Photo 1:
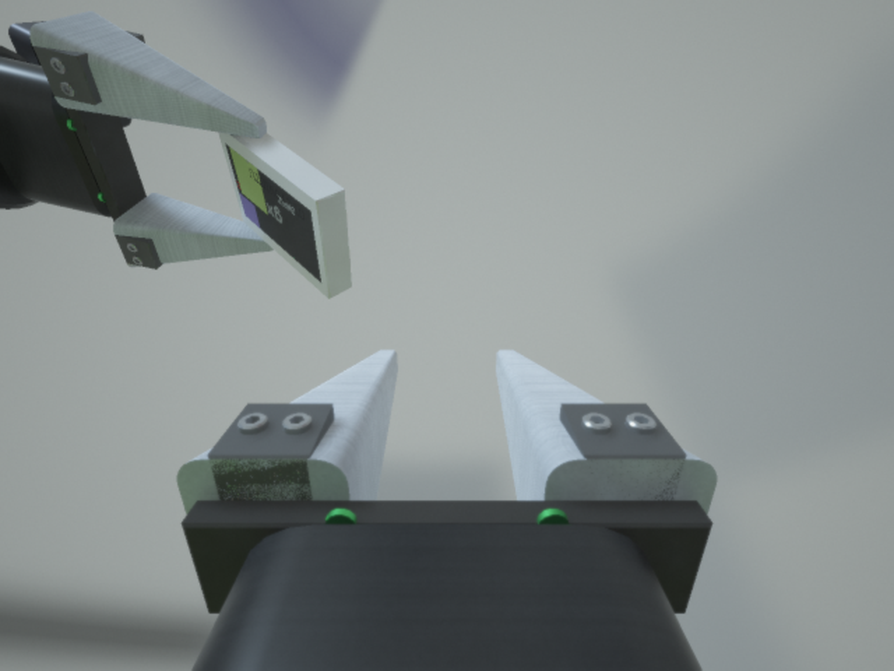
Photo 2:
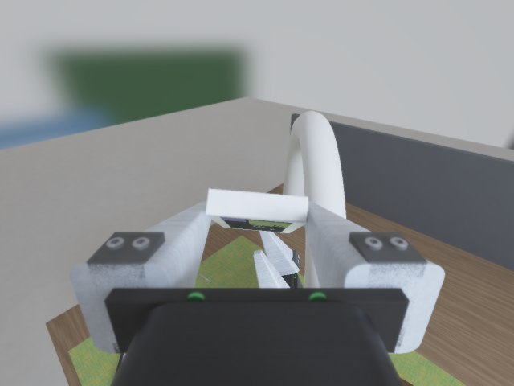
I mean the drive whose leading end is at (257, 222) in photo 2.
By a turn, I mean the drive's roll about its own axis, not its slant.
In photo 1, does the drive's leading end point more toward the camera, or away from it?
toward
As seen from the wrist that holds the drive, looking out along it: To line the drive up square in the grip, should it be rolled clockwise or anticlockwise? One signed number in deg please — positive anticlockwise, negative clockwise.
5
